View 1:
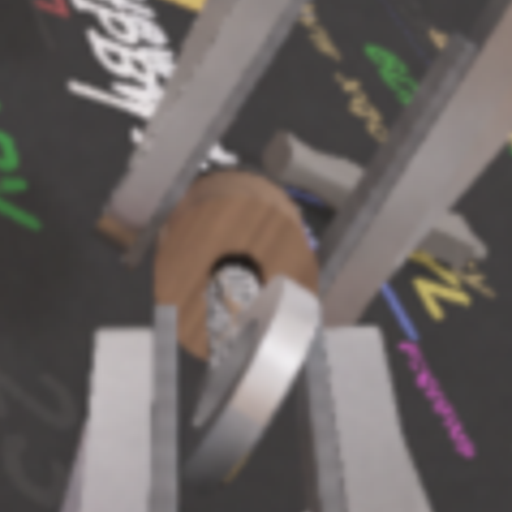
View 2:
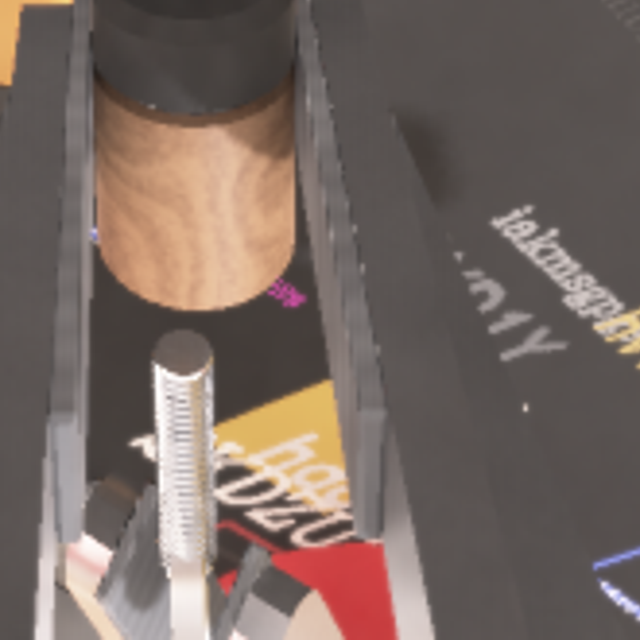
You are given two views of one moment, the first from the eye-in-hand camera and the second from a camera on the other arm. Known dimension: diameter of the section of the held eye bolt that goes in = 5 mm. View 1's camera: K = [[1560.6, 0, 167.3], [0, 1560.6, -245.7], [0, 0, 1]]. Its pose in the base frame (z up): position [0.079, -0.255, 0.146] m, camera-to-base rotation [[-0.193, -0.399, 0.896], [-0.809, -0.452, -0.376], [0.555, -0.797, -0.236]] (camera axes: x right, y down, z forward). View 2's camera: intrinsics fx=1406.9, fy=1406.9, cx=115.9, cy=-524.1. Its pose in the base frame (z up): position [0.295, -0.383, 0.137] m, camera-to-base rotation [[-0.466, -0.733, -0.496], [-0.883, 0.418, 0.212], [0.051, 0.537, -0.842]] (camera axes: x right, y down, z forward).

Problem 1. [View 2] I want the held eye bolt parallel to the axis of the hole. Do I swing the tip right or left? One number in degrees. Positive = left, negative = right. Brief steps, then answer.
Tip at (183, 352)
30 mm back along its center line: (188, 633)
If it were straight, that would be at (188, 633)
The difference has a component of 0.0 px left
At about 11.47 px/mm, that's 0.0 / 11.47 = 0.0 mm
Its rear end leans asin(0.0 / 30) = 0° that way
Final answer: 0

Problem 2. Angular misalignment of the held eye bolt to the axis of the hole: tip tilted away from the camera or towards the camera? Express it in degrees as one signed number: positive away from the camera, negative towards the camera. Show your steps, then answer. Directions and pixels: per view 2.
Tip at (183, 352)
30 mm back along its center line: (188, 633)
If it were straight, that would be at (188, 633)
The difference has a component of 0.0 px away from the camera
At about 11.94 px/mm, that's 0.0 / 11.94 = 0.0 mm
Its rear end leans asin(0.0 / 30) = 0° that way
Final answer: 0

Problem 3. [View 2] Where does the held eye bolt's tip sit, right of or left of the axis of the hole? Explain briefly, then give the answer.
Tip at (183, 352), hole at (195, 229)
Gap along the axis ≈ 11.4 mm
Pushed straight in, it lands at (181, 235)
Its miss has a component of 14.5 px left
Scale that way ≈ 12.47 px/mm
Offset = 14.5 / 12.47 = 1.2 mm
Final answer: left
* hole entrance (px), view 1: (236, 280)
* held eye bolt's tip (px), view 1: (233, 296)
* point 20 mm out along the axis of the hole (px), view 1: (244, 334)
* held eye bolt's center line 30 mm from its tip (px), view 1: (245, 397)
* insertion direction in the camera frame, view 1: [0.01, 0.11, 0.99]
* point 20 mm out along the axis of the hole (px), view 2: (198, 429)
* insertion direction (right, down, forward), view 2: [-0.03, -0.97, -0.24]
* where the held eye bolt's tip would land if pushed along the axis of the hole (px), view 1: (229, 268)

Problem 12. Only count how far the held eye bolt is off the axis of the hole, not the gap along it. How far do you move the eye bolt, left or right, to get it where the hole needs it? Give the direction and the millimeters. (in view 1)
0.7 mm right

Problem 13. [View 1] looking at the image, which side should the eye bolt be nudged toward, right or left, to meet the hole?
right
